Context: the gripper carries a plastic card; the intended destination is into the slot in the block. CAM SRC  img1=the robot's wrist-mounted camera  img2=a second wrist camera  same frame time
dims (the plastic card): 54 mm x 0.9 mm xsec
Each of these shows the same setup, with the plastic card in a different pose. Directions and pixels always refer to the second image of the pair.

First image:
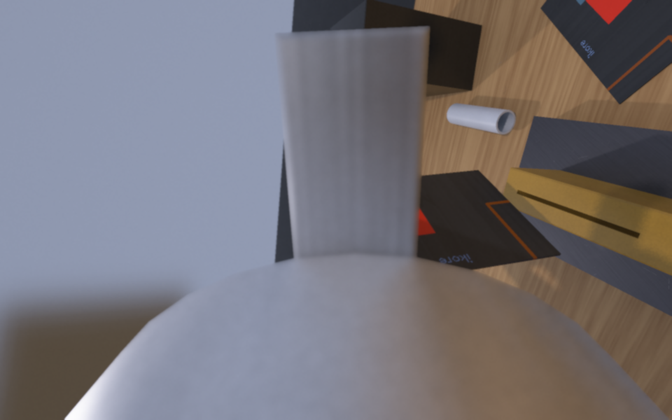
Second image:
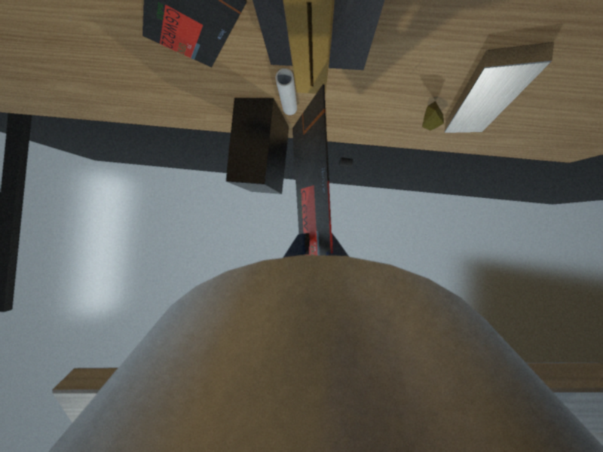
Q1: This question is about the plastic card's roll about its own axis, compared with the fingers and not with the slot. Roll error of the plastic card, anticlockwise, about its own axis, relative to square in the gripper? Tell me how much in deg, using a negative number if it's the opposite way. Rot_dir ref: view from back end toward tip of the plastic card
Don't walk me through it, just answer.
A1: -19
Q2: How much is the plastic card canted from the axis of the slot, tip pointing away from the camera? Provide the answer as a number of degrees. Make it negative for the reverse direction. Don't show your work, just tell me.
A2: -5
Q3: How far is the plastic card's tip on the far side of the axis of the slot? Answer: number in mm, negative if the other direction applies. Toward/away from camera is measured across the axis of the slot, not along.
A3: 3.2
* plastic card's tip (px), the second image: (304, 110)
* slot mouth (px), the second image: (310, 53)

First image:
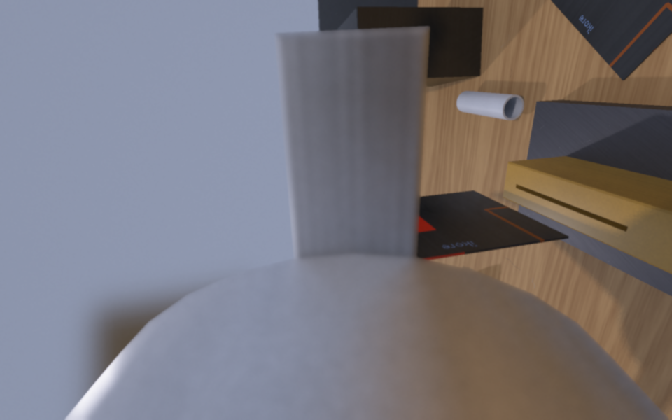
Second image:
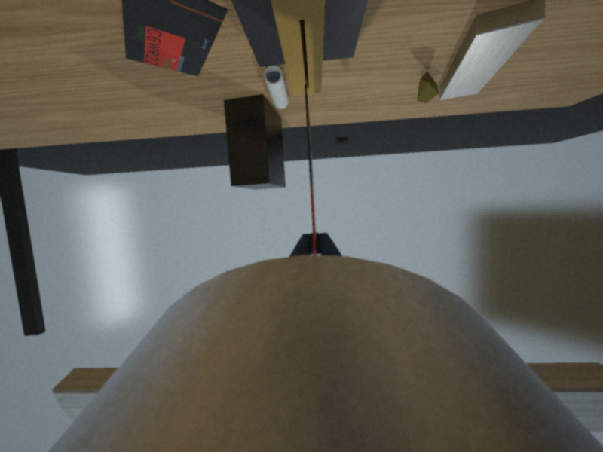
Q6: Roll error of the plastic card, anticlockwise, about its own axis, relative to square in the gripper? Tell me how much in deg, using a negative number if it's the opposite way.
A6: 0
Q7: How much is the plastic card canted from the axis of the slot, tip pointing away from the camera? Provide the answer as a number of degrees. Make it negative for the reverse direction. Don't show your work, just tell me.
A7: 0
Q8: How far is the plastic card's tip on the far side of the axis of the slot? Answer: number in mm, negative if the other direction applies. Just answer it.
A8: 0.0
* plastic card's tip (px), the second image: (308, 110)
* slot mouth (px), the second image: (305, 61)

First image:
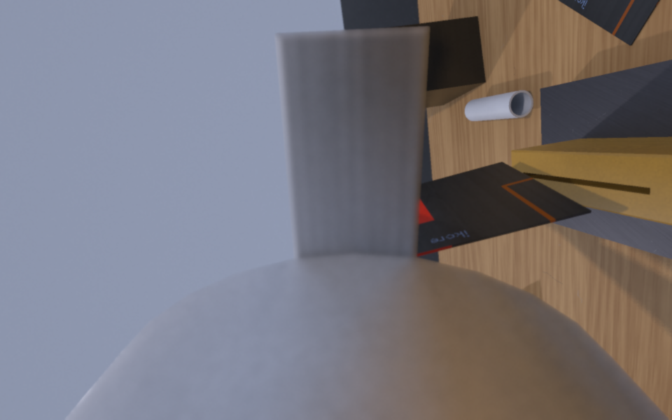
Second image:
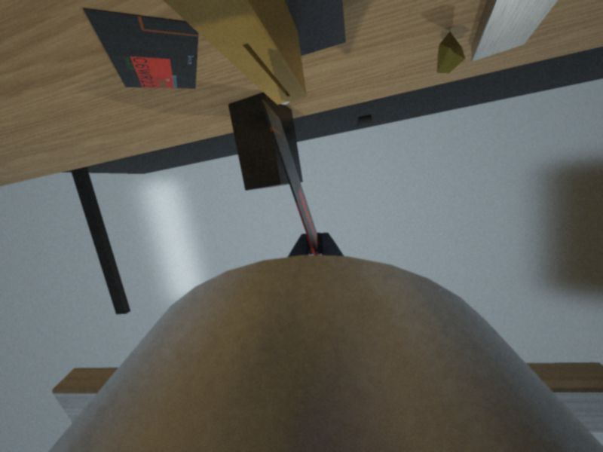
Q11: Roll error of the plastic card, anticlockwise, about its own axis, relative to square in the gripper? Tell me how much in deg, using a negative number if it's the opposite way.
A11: -2
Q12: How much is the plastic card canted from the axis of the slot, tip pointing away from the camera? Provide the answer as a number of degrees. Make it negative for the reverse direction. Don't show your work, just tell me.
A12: -7
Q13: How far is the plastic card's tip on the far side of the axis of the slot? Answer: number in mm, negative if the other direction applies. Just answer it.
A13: -0.9
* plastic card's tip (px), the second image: (272, 110)
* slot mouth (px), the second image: (272, 76)

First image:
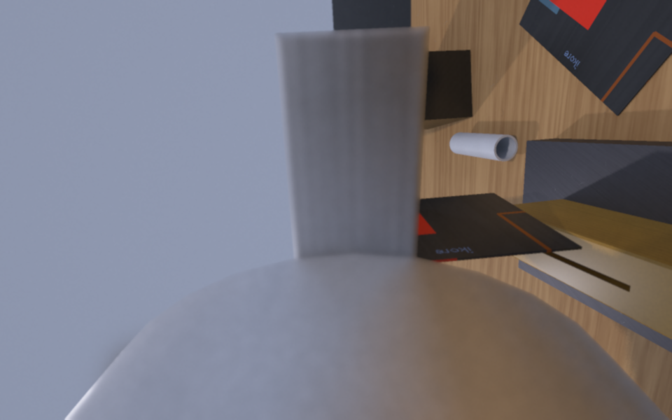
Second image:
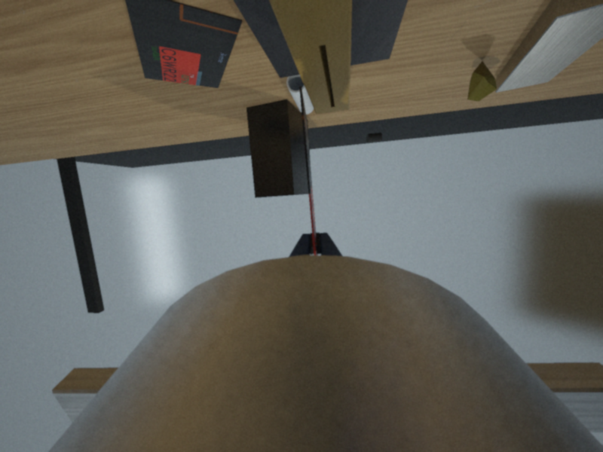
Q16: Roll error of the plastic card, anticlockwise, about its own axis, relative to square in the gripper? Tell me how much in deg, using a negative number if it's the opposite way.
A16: 0
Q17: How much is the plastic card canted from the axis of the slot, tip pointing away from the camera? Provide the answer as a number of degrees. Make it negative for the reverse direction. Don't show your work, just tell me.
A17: -6
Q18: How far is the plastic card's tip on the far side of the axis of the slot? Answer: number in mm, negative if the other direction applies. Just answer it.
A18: 11.3
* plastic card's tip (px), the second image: (303, 104)
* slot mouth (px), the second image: (329, 84)

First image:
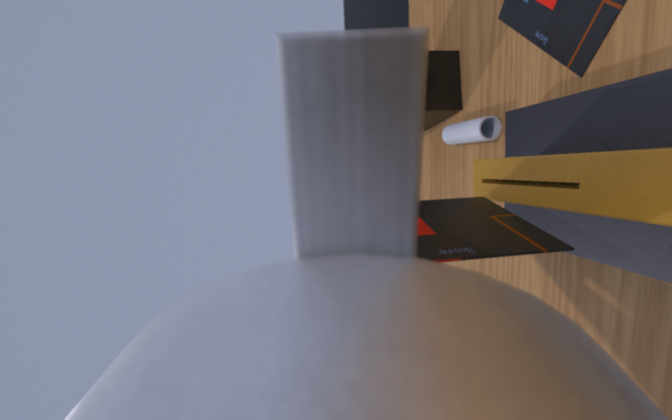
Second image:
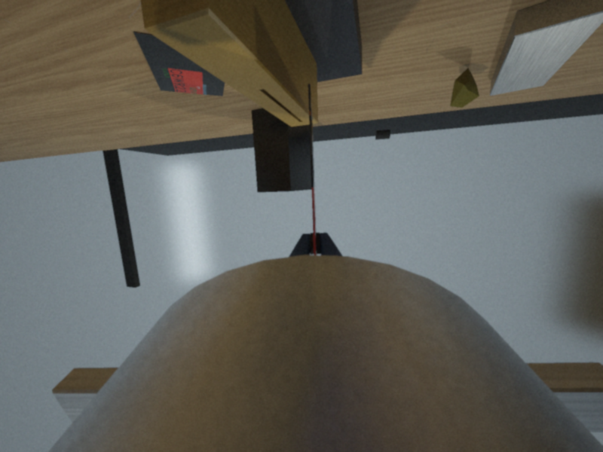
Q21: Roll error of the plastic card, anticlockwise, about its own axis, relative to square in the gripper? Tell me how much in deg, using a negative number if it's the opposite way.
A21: 0
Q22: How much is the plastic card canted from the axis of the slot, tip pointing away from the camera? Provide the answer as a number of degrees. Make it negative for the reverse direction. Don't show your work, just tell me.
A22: 0
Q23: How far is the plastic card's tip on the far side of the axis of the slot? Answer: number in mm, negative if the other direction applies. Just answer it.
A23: -6.0
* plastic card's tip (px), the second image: (310, 106)
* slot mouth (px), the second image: (285, 109)
